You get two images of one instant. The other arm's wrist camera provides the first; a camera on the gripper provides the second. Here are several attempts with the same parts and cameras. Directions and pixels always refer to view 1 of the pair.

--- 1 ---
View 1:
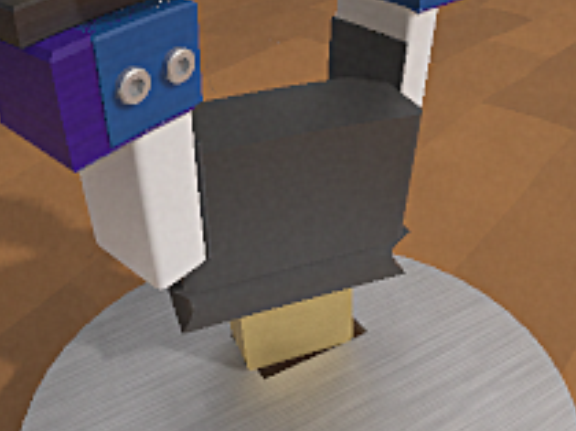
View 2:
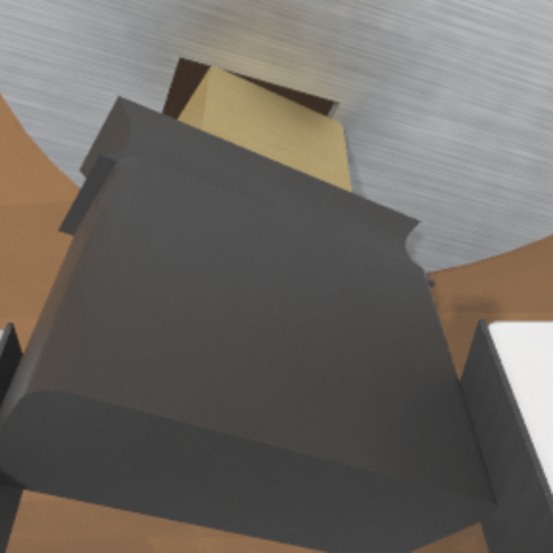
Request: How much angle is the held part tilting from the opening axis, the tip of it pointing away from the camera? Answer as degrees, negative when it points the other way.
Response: 0
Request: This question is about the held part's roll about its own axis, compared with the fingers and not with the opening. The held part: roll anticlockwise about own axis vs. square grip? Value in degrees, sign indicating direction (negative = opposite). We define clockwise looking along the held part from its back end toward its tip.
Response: -28
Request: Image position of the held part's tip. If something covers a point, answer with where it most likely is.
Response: (290, 336)
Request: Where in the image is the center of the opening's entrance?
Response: (298, 333)
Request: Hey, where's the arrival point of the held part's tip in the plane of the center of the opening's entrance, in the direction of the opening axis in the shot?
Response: (290, 337)

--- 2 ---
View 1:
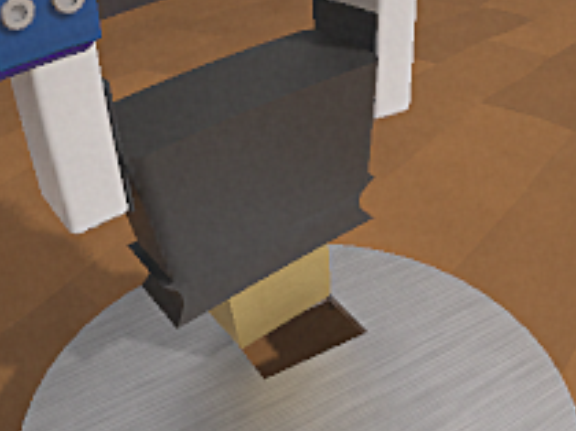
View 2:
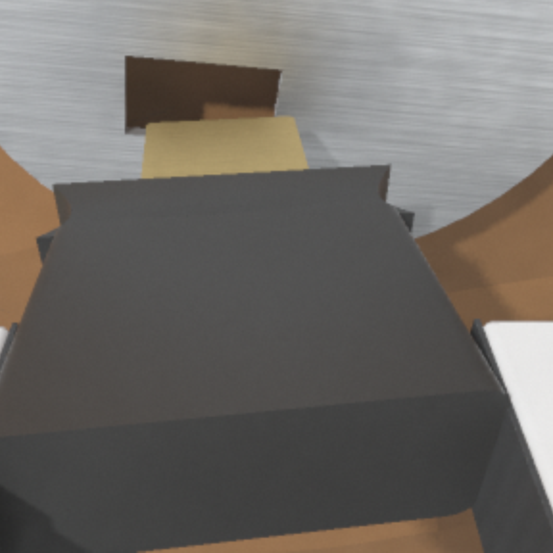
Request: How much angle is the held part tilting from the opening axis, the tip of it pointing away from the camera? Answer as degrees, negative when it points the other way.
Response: 5
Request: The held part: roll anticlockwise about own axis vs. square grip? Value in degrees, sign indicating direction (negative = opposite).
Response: 0
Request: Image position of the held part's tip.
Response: (269, 305)
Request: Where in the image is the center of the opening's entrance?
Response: (298, 333)
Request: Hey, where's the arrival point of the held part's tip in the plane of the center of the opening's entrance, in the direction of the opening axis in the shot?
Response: (271, 327)

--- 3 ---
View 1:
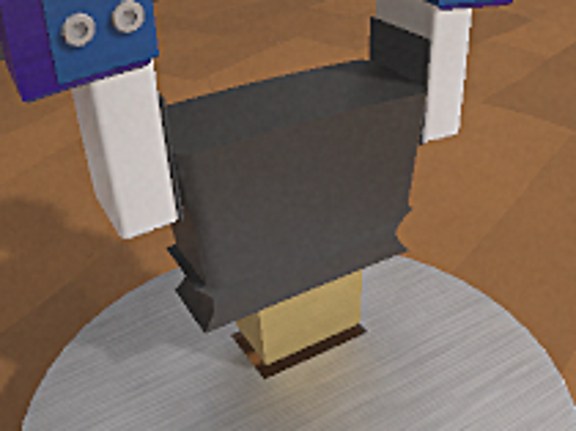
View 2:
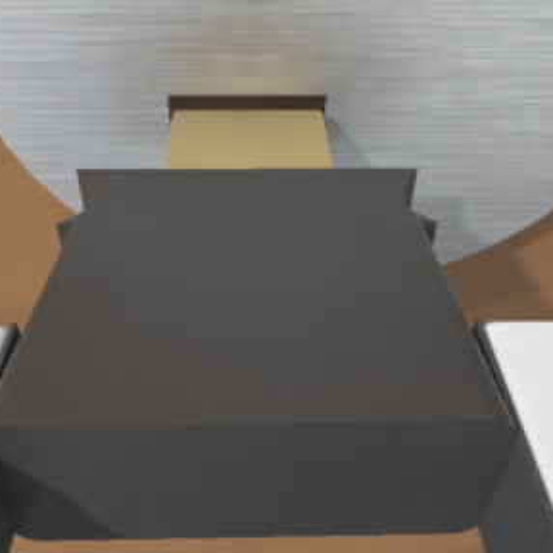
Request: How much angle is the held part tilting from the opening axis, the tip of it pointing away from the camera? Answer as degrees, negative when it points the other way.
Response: 0
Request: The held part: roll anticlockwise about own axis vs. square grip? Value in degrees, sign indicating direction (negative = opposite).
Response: 0
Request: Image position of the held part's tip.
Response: (298, 326)
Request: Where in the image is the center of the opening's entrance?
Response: (298, 333)
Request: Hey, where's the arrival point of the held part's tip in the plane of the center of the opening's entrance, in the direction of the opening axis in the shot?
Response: (298, 333)
